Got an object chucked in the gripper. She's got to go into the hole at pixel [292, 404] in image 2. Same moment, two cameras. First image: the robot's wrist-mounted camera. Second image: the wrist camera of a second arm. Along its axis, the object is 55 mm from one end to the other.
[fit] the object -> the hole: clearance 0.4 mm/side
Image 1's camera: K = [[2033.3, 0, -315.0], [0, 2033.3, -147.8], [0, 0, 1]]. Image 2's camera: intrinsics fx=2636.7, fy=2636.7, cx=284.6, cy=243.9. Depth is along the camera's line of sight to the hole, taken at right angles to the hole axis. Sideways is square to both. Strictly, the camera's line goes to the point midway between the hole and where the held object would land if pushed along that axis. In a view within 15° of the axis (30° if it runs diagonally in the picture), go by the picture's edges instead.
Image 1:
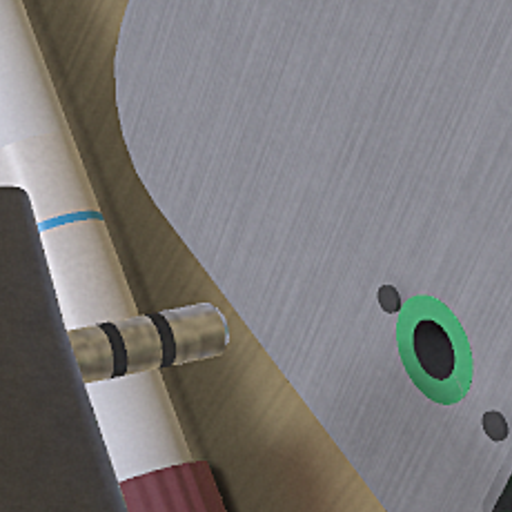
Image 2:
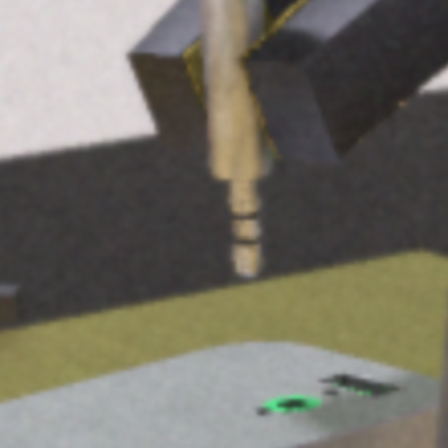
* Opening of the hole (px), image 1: (434, 349)
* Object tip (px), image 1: (219, 327)
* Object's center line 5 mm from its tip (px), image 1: (151, 341)
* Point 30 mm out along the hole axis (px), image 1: (61, 434)
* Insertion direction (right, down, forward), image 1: [0.93, -0.10, 0.35]
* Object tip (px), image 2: (249, 272)
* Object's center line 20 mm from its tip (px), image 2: (239, 126)
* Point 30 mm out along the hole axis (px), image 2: (278, 182)
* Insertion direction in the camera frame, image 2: [0.06, 0.97, 0.22]
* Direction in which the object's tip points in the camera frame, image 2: [0.06, 0.95, 0.31]
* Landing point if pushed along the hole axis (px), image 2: (257, 402)
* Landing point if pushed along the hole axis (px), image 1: (433, 281)

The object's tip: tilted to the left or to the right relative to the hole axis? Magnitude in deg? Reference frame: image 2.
0.2° right

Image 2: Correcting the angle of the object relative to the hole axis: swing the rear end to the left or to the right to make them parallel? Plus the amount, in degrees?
0.2° right

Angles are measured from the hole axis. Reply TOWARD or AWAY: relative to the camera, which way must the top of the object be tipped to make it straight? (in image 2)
AWAY

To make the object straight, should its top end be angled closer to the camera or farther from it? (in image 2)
It should be angled farther from the camera.

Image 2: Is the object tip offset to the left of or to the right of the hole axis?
Left

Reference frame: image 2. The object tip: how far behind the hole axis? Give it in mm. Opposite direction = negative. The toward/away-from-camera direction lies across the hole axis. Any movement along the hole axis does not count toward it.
2

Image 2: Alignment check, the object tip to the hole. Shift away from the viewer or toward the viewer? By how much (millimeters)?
2 mm toward
